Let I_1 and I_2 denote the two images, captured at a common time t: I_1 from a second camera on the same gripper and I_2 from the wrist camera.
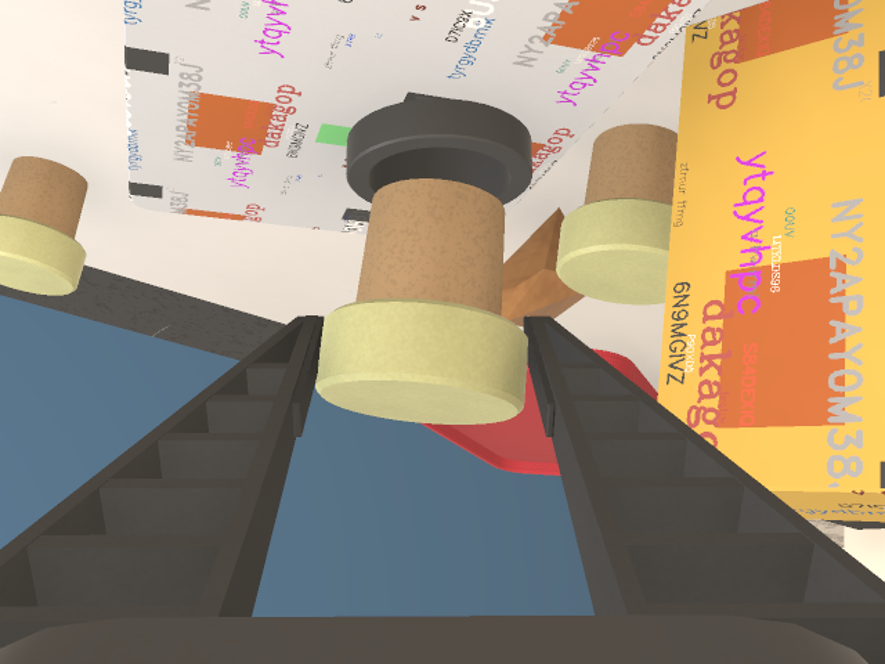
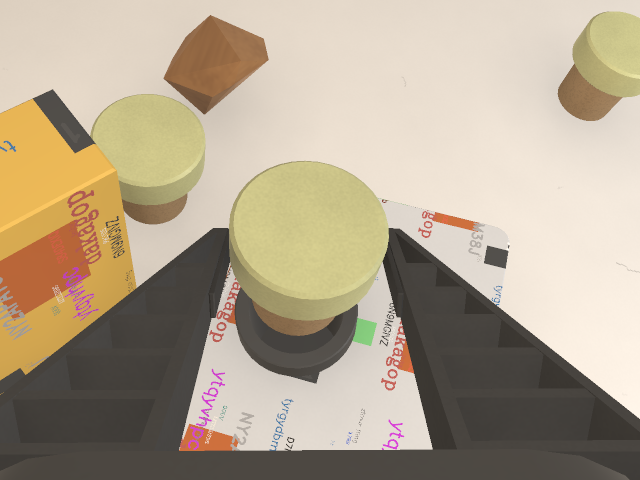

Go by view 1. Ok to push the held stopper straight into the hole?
Not yet. Tilt the held stopper's rear end 5° to the right, pivoting on its leading end. Move the held stopper 2.6 mm toward the viewer. Then guide it straight in.
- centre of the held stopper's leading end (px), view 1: (438, 208)
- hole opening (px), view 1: (439, 180)
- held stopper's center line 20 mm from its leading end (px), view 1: (428, 309)
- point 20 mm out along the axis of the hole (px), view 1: (439, 282)
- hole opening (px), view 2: (296, 308)
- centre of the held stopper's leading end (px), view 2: (296, 293)
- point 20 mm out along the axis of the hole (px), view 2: (295, 276)
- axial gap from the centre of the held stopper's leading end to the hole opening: 4.4 mm
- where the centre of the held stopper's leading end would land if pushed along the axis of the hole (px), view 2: (296, 300)
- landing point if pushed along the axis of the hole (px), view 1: (438, 186)
